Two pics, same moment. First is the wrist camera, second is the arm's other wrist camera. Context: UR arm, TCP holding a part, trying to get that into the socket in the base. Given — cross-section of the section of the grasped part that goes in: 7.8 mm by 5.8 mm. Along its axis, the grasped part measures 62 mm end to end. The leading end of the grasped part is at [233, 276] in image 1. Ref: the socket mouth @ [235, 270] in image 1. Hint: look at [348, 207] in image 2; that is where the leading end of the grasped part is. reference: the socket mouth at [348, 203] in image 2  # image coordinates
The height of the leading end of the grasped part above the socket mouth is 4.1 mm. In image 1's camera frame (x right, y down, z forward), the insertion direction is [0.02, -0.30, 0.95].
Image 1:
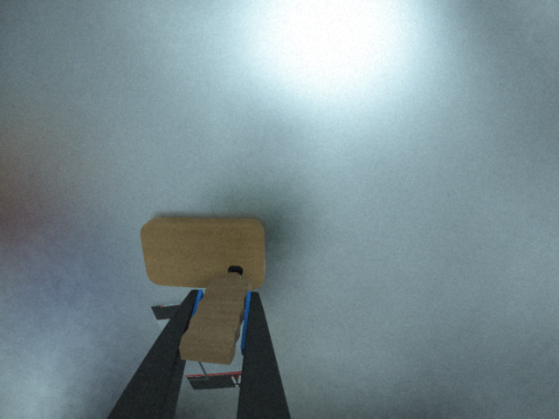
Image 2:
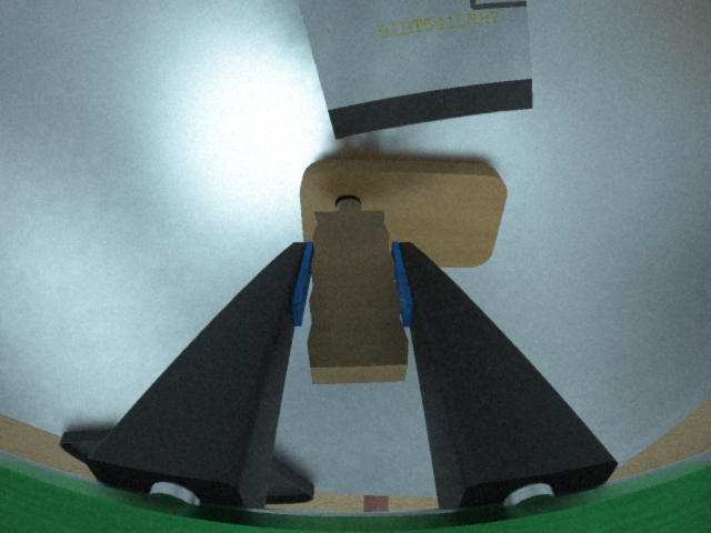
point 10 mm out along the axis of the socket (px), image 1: [232, 280]
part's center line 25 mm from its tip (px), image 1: [224, 302]
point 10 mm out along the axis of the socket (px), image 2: [347, 221]
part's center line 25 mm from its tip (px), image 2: [351, 257]
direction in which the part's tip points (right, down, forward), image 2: [-0.04, -0.65, 0.76]
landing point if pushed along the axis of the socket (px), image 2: [348, 200]
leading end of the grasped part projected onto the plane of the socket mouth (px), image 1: [235, 273]

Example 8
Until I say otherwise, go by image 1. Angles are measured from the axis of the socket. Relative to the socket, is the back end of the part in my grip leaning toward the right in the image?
No

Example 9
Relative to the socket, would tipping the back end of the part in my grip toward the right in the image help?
Yes

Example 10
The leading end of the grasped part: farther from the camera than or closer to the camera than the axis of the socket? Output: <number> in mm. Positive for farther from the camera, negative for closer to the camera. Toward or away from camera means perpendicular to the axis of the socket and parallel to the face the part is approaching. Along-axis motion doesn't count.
1.4

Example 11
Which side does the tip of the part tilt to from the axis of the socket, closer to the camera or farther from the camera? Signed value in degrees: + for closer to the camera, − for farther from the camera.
1
